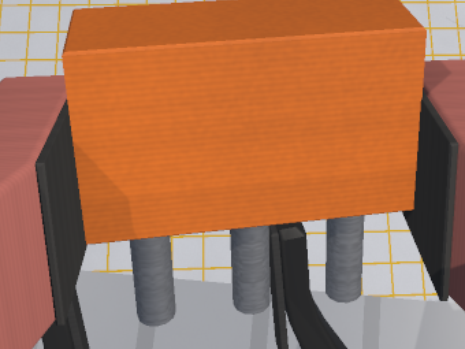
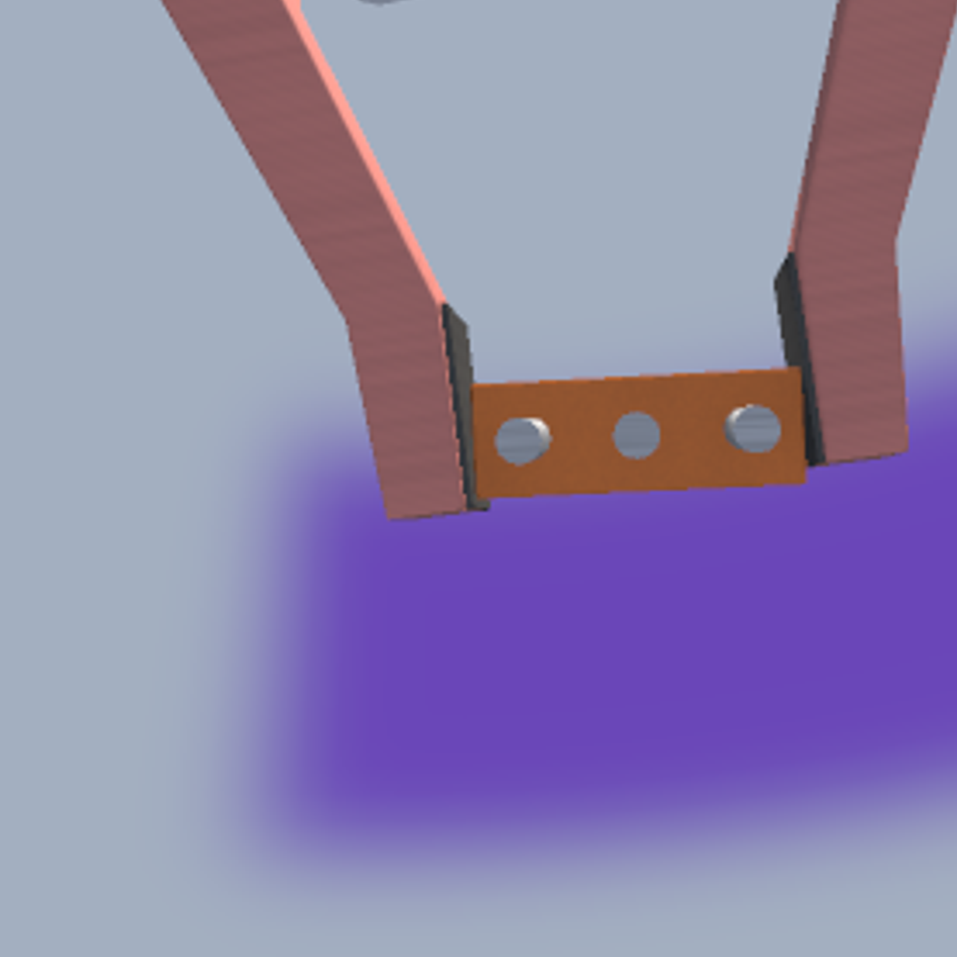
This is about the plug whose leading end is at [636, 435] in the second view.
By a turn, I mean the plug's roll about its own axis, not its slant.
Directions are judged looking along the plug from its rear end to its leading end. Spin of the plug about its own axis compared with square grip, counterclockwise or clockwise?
Counterclockwise
